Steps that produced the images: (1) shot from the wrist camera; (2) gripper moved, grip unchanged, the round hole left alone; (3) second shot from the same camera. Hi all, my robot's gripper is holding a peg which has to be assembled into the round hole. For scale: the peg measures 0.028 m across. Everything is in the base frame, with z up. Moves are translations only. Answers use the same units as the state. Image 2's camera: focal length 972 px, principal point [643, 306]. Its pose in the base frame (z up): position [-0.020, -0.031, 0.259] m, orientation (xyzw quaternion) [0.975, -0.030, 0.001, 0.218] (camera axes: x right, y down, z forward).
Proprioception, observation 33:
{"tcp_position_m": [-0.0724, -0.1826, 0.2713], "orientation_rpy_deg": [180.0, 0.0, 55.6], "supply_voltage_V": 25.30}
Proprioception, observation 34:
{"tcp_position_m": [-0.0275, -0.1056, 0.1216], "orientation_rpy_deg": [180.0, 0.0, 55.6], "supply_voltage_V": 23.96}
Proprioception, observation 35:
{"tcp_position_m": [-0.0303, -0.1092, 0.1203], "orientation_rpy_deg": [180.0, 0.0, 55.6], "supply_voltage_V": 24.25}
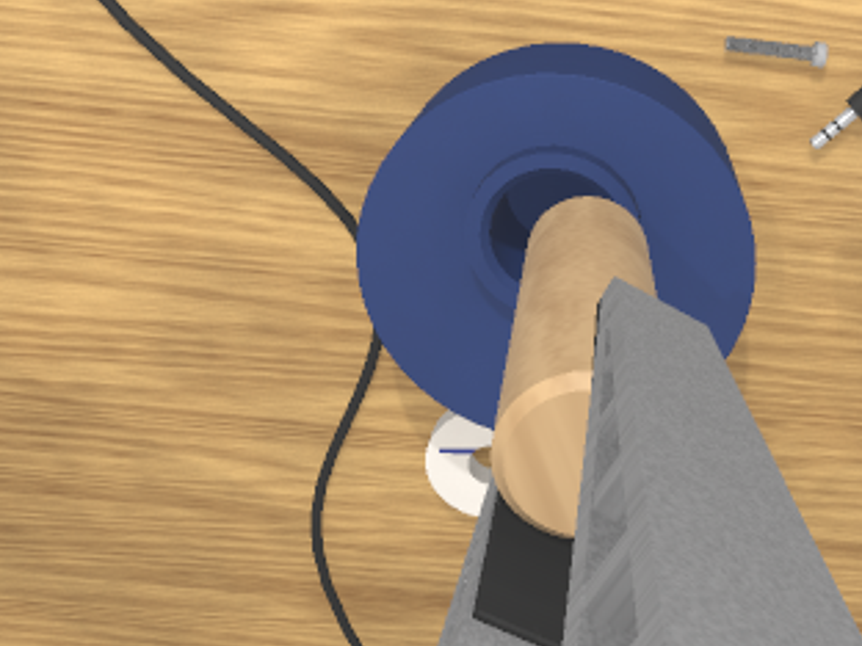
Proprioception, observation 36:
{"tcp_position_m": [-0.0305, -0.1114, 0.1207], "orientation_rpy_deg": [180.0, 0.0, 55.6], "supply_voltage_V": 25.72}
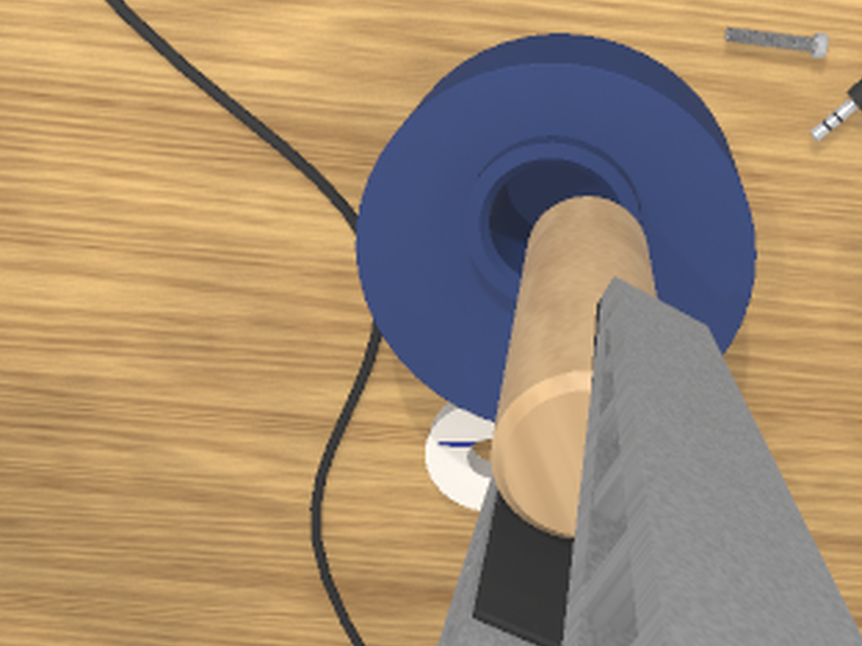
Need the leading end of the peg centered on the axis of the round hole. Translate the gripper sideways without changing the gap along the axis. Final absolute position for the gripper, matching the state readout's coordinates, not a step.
[-0.0383, -0.1062, 0.1207]
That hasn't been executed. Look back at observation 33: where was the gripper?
[-0.0724, -0.1826, 0.2713]
